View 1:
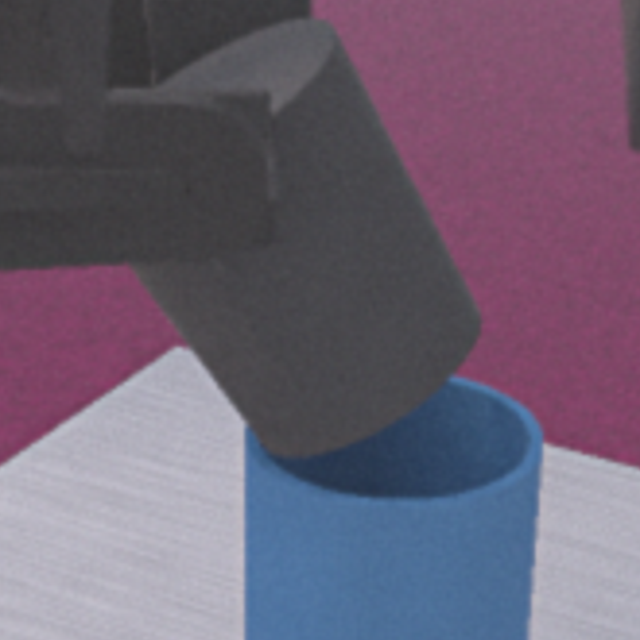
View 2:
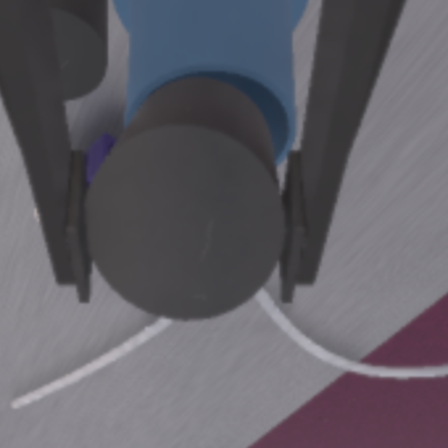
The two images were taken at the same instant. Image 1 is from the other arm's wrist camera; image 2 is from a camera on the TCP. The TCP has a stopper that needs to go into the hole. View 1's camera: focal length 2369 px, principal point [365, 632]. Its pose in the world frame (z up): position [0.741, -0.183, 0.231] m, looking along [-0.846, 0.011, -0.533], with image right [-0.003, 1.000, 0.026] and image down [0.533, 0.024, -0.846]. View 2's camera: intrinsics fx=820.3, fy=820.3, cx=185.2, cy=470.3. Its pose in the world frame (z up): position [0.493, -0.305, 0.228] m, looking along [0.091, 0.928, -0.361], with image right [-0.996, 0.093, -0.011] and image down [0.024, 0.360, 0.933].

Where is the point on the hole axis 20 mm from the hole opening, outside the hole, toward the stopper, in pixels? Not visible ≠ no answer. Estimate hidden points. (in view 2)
[210, 216]
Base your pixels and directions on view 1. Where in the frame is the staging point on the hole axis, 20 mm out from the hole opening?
[399, 271]
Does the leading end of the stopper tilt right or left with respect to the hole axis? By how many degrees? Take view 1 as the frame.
Right, 30.4°
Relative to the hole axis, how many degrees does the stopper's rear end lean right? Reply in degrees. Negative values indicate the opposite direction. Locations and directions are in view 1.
-30.4
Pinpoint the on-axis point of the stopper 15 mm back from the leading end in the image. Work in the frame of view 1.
[301, 266]
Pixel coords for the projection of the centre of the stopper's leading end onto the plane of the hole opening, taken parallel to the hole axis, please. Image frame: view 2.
[199, 123]
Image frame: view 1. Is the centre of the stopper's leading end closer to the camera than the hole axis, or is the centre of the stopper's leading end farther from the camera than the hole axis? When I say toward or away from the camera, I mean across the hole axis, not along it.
Closer
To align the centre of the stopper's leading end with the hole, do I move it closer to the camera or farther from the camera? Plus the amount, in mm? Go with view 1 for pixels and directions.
Farther, 2.1 mm
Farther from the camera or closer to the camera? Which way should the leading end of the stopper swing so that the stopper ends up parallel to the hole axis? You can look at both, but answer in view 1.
Closer
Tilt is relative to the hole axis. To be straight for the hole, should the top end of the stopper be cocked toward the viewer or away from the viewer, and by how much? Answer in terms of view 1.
Away from the viewer, 2.2°
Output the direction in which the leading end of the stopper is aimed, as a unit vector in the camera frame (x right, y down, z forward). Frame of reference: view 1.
[0.48, 0.73, 0.48]
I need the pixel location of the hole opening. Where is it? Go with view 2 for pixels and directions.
[210, 134]
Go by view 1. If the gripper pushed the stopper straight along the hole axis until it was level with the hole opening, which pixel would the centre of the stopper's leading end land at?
[366, 441]
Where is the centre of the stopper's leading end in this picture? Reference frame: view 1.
[368, 374]
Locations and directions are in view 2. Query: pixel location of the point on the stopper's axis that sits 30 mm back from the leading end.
[186, 216]
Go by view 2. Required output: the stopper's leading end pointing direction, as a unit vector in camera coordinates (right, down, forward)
[0.08, -0.62, 0.78]
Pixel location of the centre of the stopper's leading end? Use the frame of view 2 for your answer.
[198, 157]
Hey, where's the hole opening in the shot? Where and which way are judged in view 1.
[393, 433]
